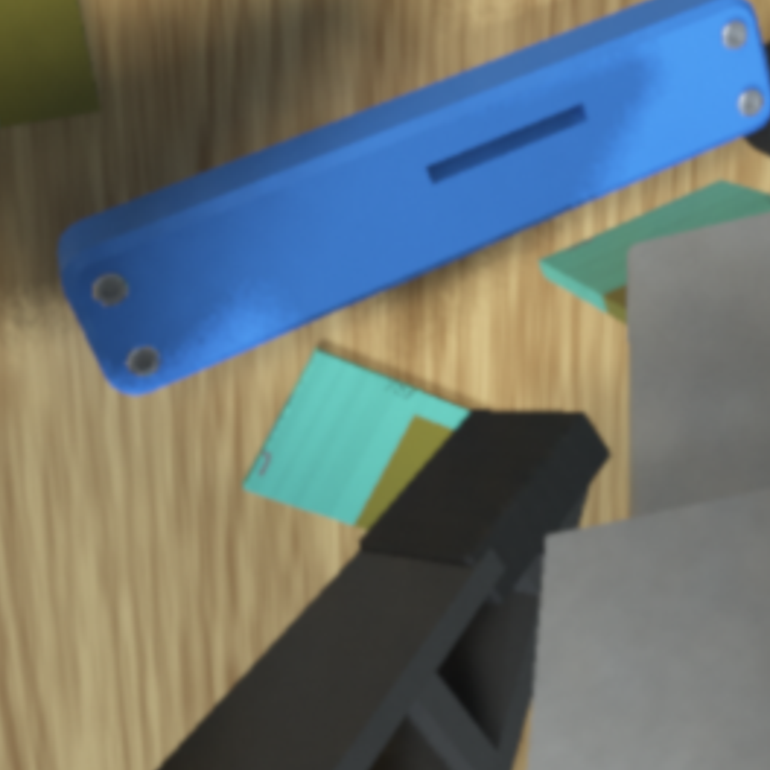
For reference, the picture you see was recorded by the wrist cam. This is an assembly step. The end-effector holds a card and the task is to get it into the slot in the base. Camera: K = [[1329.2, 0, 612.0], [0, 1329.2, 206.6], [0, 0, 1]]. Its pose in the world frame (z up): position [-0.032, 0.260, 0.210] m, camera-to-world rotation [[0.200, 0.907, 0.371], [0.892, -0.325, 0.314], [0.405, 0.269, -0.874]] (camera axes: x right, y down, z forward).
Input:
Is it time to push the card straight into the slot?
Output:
Not yet. Tilt the card's rear end 7.2° toward the bottom of the picture, pivoting on its leading end. Then push it straight in.

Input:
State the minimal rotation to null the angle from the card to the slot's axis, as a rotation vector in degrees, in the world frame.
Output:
[0, 7, 0]

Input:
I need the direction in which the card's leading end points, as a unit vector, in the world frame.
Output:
[0.13, -0.01, -0.99]

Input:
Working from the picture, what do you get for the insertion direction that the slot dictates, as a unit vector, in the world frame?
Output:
[0.00, 0.00, -1.00]

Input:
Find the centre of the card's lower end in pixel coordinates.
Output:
(633, 226)

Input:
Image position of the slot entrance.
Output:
(508, 143)

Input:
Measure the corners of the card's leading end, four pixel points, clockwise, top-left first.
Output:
(537, 259), (719, 179), (724, 195), (543, 276)

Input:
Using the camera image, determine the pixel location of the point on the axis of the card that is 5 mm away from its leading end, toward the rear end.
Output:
(651, 234)

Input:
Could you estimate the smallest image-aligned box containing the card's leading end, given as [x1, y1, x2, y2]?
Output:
[537, 179, 724, 276]

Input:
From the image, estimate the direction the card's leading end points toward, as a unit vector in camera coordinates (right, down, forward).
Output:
[-0.38, -0.15, 0.91]

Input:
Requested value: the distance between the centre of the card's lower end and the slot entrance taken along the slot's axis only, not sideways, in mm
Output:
42.3
